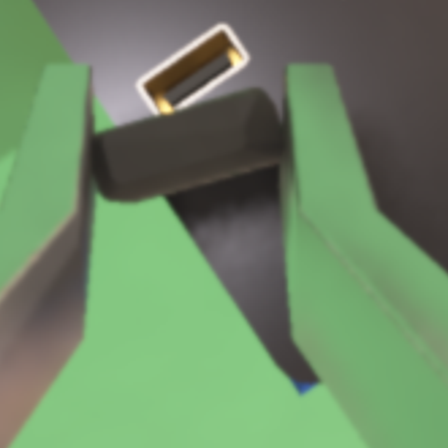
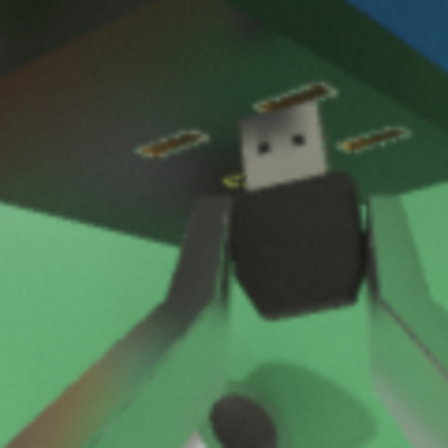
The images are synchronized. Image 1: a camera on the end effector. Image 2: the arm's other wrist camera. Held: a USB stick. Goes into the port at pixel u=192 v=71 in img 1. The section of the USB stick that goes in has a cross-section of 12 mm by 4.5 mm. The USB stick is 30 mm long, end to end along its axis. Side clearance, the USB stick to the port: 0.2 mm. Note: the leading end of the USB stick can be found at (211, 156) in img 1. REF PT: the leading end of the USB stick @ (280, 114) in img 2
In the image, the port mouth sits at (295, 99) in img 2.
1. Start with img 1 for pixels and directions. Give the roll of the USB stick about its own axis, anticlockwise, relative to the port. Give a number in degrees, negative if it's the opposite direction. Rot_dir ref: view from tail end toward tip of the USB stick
-19
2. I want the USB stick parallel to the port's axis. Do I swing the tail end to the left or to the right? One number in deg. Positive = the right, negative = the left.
2
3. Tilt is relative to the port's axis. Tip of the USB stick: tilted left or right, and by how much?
Right by 2°
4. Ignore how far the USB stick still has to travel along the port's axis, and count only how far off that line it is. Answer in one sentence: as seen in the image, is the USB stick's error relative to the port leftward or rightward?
Its error is rightward.
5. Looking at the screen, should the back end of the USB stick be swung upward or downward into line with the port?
upward
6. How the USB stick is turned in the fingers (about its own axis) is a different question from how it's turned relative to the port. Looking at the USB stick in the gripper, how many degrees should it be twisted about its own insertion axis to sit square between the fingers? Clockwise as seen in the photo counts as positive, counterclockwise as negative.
15°
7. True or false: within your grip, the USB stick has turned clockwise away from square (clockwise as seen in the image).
False
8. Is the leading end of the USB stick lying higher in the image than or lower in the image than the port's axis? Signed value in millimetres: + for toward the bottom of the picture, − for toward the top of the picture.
11
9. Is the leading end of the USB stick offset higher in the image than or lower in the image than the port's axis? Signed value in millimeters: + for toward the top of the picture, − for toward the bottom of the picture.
-11
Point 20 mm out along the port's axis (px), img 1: (176, 44)
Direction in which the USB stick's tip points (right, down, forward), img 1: [0.13, 0.05, 0.99]
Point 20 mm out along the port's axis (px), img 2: (307, 216)
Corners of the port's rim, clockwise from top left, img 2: (256, 106), (319, 83), (335, 92), (273, 114)
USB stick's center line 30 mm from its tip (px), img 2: (307, 308)
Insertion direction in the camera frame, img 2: [-0.09, -0.97, 0.24]
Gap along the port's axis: 7 mm
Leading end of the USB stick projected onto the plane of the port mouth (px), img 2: (276, 72)
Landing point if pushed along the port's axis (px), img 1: (216, 161)
